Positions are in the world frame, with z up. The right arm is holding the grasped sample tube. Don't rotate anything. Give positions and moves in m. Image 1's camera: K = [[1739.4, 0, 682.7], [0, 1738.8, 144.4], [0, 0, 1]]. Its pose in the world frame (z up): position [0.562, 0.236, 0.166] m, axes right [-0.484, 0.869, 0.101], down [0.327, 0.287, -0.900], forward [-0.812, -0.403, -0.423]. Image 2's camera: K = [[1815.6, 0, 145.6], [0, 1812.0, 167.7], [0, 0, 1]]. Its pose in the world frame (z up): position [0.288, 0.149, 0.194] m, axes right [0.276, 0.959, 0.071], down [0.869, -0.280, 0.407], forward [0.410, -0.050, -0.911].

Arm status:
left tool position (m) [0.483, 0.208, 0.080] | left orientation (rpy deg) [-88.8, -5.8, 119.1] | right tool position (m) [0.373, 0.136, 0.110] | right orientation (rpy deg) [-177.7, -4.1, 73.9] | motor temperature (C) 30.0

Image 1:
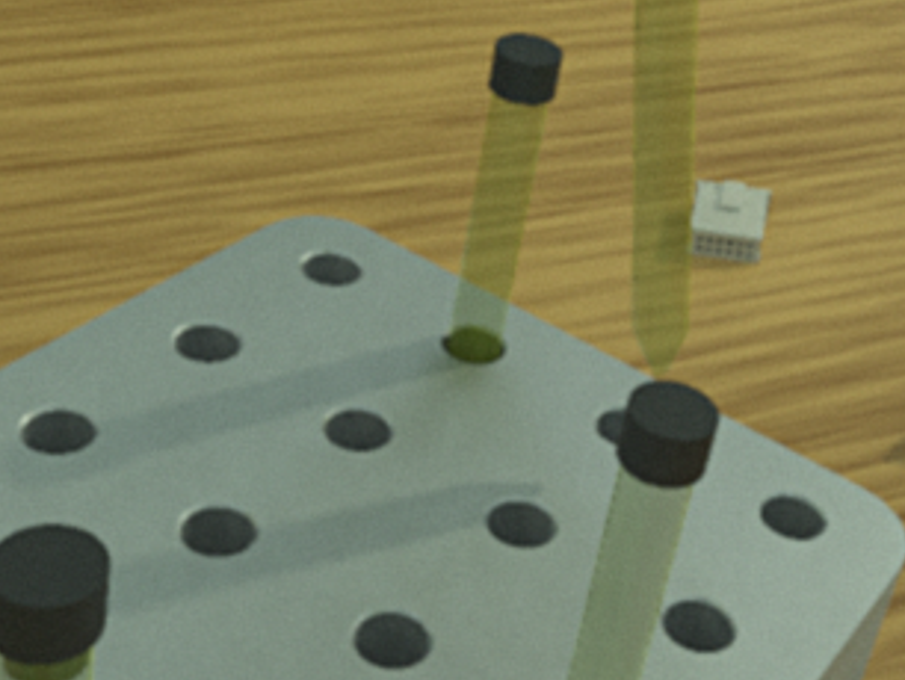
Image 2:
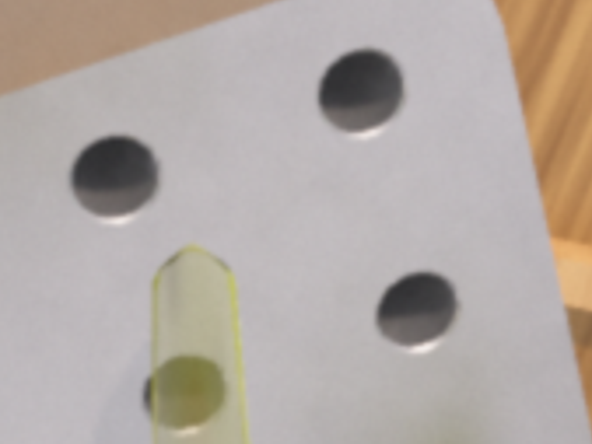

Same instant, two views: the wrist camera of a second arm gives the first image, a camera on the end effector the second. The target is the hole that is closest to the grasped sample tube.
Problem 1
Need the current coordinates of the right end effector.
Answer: [0.373, 0.136, 0.110]
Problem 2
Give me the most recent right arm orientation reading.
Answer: [-177.7, -4.1, 73.9]
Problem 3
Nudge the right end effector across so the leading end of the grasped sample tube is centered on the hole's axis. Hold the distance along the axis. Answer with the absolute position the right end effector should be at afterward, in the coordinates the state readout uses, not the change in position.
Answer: [0.369, 0.132, 0.111]
